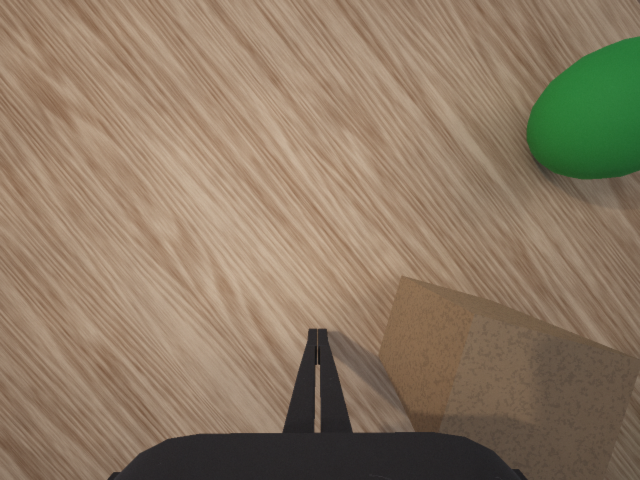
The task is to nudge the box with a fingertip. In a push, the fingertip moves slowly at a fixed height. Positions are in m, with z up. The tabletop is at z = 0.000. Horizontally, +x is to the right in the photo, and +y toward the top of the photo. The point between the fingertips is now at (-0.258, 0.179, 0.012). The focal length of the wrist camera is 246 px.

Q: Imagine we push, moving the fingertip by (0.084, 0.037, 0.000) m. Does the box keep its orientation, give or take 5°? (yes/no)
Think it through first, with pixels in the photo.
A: The push goes from (317, 336) to (444, 281).
In the photo, it goes mostly right.
The center of mass is at (470, 357). Projected to the push's height, it's at (443, 334).
The push's line passes above the center of mass.
Pushing right, above the center of mass, turns it clockwise.
Answer: no
